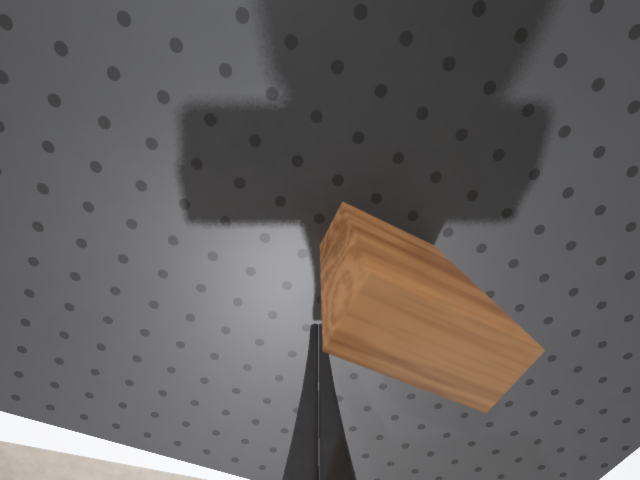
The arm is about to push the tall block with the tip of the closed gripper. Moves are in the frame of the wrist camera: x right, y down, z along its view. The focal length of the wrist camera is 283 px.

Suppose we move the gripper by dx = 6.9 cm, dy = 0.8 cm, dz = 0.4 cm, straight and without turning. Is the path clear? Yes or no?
Yes

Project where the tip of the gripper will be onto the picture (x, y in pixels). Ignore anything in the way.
(468, 344)
